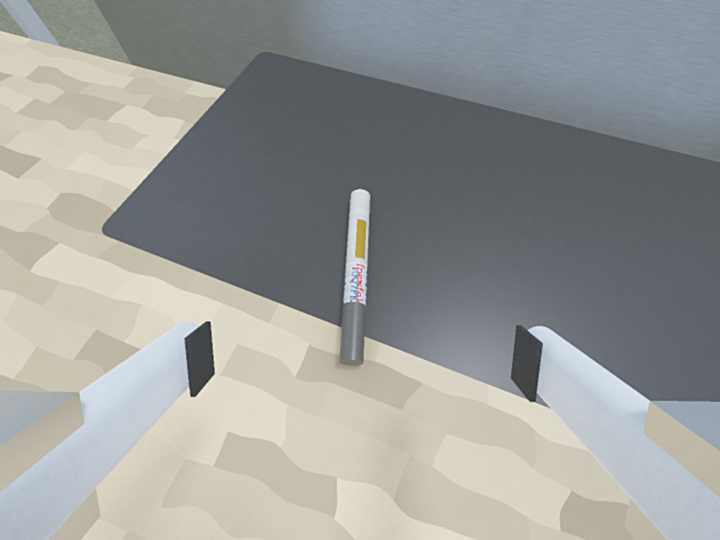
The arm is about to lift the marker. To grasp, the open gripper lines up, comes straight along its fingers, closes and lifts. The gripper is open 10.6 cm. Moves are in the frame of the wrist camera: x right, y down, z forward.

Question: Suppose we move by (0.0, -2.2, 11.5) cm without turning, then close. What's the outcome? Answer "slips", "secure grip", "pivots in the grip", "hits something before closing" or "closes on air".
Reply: closes on air

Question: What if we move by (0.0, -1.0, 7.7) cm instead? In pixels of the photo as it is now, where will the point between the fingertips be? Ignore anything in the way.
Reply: (361, 302)

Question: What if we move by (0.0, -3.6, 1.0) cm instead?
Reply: (362, 250)

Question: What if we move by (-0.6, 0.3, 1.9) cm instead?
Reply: (346, 346)

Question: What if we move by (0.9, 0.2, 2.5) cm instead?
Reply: (382, 340)
